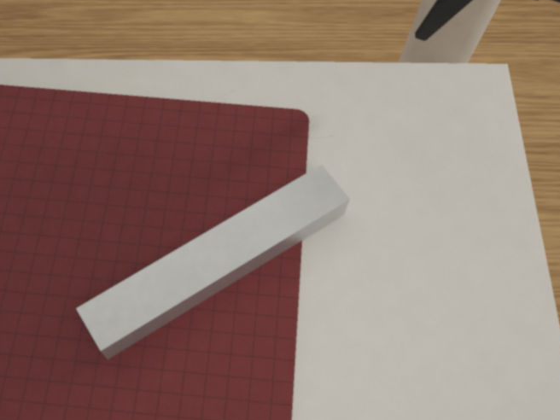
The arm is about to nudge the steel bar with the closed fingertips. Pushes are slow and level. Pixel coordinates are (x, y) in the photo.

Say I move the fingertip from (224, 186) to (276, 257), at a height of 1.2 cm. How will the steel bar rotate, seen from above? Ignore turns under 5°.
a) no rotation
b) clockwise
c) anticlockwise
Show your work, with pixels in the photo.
In the photo, it goes mostly down.
The center of mass is at (218, 258).
The push's line passes right of the center of mass.
Pushing down, right of the center of mass, turns it clockwise.
Answer: b
